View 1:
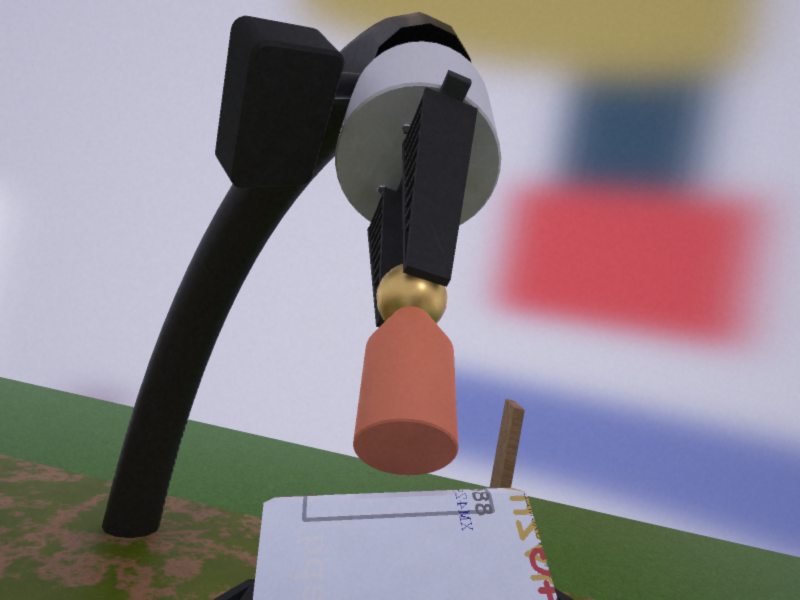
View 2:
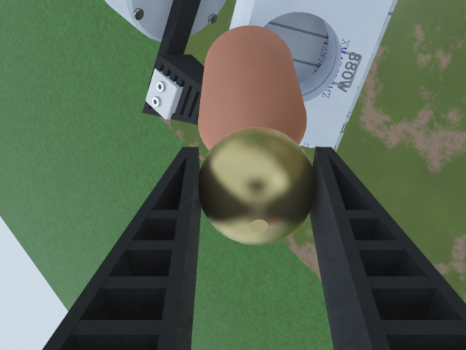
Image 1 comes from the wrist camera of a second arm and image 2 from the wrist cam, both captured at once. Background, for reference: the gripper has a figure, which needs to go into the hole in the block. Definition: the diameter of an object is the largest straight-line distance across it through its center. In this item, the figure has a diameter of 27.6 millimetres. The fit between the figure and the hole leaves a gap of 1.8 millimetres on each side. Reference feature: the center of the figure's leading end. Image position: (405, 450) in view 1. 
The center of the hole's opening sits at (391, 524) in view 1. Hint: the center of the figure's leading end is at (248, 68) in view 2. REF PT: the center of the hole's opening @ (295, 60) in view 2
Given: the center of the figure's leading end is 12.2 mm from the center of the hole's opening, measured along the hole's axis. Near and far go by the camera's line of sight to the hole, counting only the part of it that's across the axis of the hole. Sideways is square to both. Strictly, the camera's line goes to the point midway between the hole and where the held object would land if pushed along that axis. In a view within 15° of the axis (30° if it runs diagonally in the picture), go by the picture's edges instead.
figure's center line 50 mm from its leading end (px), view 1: (411, 315)
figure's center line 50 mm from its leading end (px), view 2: (254, 162)
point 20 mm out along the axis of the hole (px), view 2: (305, 78)
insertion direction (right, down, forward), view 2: [-0.04, -0.49, 0.87]
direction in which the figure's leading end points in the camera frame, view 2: [0.00, -0.60, 0.80]
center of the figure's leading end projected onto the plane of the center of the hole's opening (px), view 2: (246, 57)
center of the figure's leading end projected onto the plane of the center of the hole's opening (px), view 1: (410, 495)

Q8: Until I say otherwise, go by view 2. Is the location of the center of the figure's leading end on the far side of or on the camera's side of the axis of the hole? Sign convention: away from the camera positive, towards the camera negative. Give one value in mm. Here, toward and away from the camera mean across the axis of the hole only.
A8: -7.6

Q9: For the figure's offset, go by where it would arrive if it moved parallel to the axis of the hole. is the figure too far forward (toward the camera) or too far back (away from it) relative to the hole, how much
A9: too far forward, 7.6 mm

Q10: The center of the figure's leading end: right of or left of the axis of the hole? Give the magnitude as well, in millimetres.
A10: left, 14.6 mm

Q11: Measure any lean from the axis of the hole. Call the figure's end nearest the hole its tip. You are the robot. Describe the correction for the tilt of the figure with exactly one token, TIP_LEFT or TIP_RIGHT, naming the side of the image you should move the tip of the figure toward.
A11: TIP_LEFT

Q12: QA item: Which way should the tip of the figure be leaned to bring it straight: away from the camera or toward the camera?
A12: The tip should be leaned 6° away from the camera.

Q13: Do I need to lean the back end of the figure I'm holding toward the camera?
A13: Yes.

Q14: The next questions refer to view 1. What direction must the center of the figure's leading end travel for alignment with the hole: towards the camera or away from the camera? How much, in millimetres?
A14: away, 15.5 mm
